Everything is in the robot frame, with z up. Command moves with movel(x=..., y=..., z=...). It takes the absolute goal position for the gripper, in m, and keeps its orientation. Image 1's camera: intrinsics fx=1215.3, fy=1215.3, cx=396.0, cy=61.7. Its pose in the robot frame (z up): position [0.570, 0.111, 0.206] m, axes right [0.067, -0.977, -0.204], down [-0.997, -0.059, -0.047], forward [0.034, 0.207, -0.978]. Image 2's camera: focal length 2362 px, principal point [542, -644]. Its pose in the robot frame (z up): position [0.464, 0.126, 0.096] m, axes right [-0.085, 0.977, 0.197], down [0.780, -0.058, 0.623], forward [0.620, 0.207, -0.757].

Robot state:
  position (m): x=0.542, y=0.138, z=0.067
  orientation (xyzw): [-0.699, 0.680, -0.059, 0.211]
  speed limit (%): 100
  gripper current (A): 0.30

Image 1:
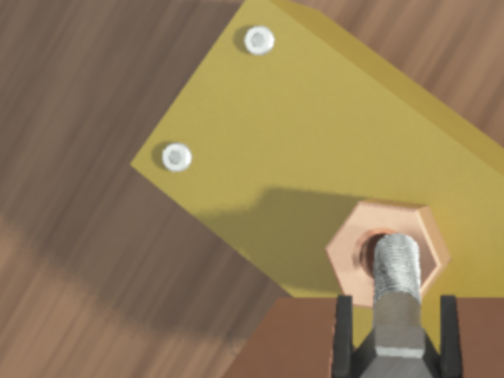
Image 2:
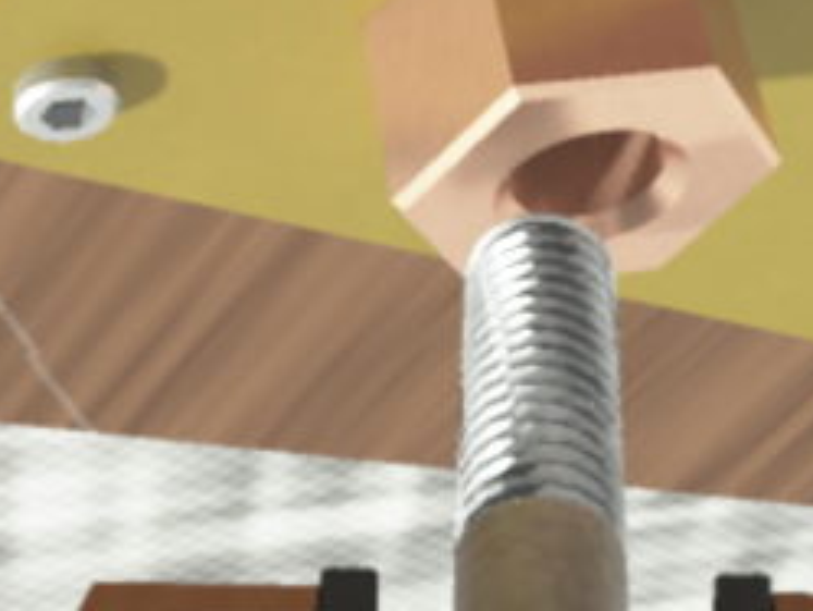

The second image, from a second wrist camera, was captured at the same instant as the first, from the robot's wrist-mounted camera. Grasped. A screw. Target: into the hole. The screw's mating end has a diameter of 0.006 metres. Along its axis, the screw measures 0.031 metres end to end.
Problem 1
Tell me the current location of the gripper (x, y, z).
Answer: x=0.542, y=0.138, z=0.067
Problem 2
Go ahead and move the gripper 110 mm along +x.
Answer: movel(x=0.652, y=0.138, z=0.067)
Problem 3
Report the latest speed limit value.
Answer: 100%
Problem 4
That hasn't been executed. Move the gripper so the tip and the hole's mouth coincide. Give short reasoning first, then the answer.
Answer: Now at x=0.542, y=0.138, z=0.067
Move by x=-0.001, y=0.003, z=-0.002
x: 0.542 - 0.001 = 0.541
y: 0.138 + 0.003 = 0.141
z: 0.067 - 0.002 = 0.065
Answer: movel(x=0.541, y=0.141, z=0.065)
